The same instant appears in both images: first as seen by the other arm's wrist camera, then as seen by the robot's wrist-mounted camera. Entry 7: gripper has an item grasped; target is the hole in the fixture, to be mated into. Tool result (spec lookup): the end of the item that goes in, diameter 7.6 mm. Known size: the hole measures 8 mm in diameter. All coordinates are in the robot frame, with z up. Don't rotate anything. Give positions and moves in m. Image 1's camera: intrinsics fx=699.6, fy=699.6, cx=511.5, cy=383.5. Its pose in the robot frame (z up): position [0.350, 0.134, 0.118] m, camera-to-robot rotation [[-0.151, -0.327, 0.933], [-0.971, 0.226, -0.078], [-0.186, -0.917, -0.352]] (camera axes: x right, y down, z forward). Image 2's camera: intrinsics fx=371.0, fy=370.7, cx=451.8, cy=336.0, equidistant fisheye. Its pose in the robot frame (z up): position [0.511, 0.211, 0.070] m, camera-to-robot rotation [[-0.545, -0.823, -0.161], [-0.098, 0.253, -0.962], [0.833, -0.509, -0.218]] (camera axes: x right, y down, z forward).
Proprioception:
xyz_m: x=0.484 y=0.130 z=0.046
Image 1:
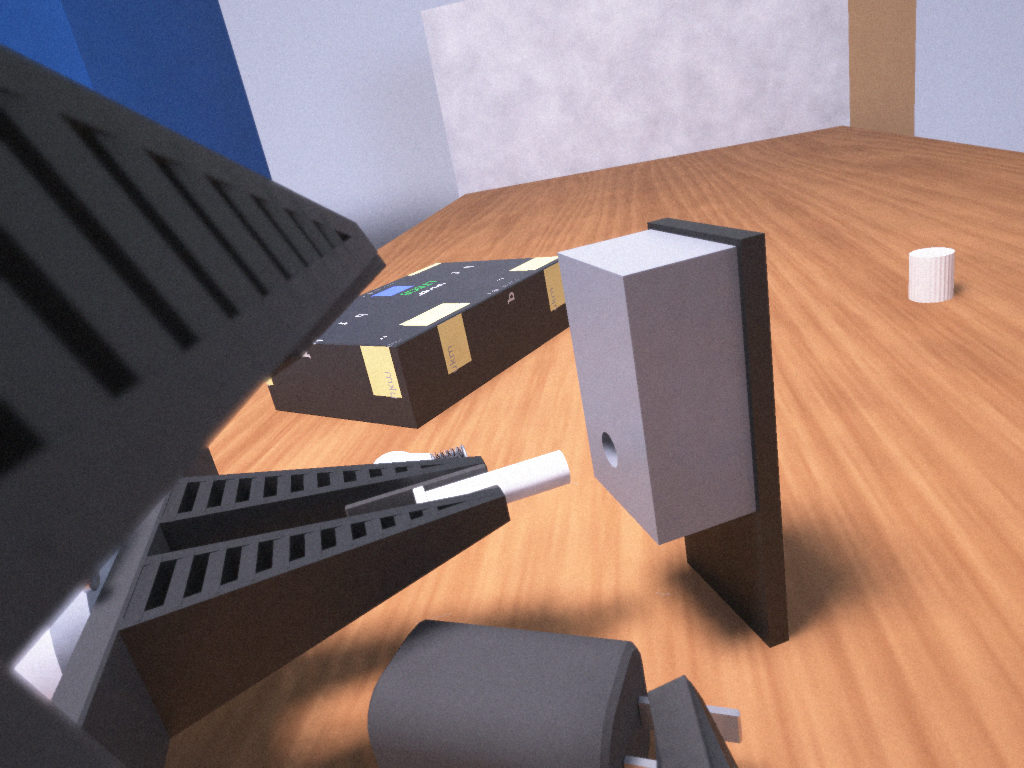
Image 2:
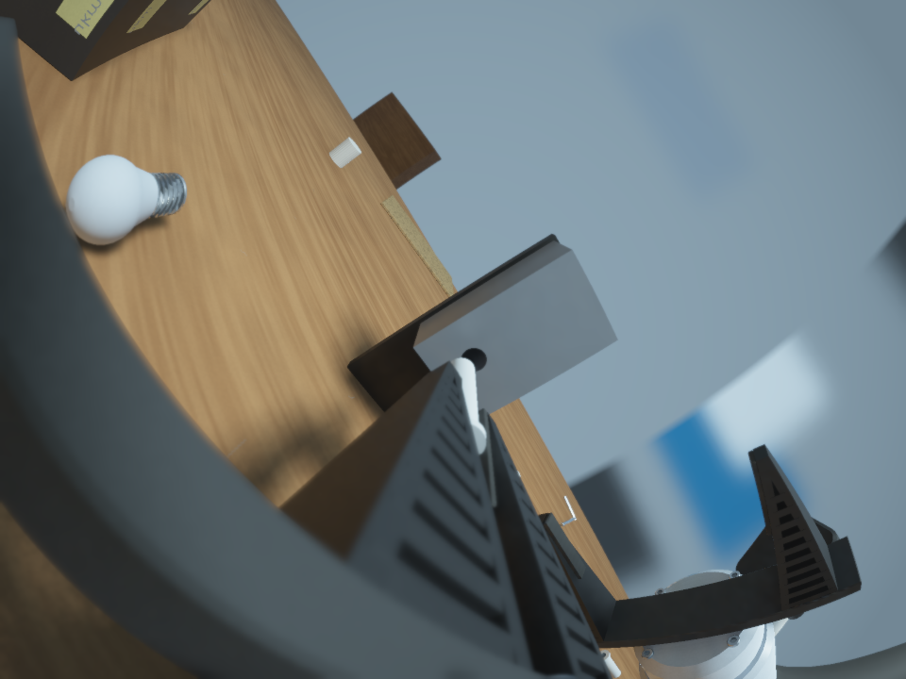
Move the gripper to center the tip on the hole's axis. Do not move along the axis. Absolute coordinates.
x=0.481 y=0.130 z=0.049
